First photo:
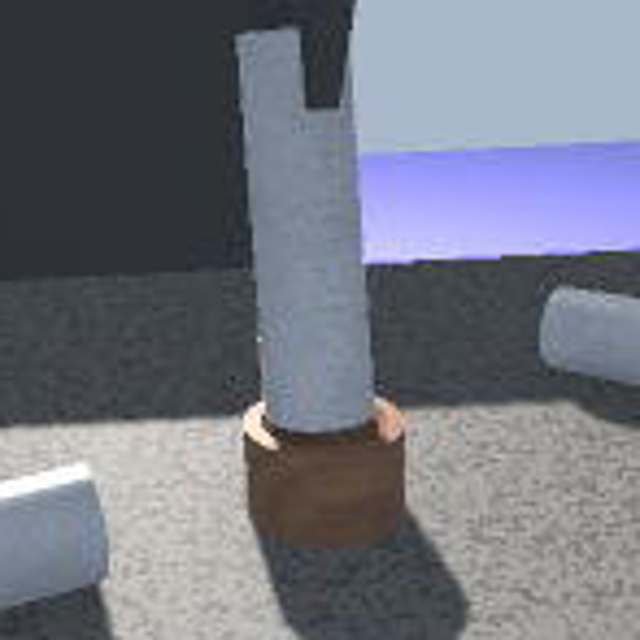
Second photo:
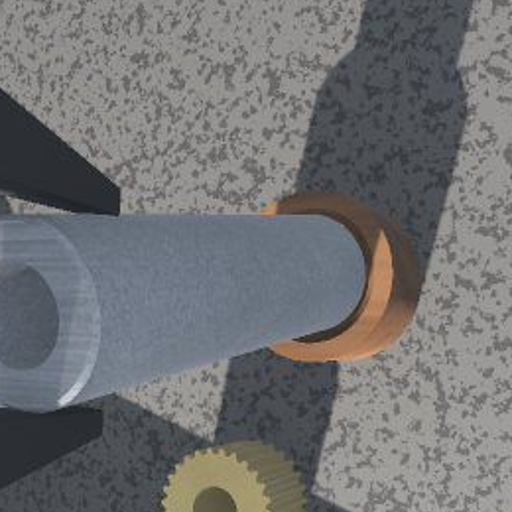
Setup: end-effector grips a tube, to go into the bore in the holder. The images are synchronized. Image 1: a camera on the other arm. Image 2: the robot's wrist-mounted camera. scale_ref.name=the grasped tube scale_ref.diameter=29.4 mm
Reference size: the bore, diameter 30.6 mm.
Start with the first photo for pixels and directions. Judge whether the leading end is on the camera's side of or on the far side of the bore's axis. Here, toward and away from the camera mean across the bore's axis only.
camera's side
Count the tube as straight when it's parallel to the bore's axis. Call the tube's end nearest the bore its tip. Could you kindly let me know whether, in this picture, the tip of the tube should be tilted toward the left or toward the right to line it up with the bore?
The tip should be tilted toward the left.
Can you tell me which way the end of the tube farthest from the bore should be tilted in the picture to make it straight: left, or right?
Right
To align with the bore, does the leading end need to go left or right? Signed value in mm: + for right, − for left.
0.8
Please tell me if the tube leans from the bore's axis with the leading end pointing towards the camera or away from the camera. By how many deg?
7 degrees towards
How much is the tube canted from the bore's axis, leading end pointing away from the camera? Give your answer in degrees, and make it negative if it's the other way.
-7
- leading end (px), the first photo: (320, 414)
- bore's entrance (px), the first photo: (323, 420)
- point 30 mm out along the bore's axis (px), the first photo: (320, 317)
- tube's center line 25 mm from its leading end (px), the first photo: (313, 325)
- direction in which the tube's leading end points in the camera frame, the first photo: [0.08, 0.99, 0.10]
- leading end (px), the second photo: (310, 273)
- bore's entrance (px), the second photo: (310, 276)
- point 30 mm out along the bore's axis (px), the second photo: (257, 266)
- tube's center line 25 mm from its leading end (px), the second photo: (266, 279)
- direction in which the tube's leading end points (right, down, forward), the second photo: [0.46, -0.17, 0.87]
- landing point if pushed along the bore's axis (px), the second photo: (314, 273)
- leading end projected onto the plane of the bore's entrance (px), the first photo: (320, 421)
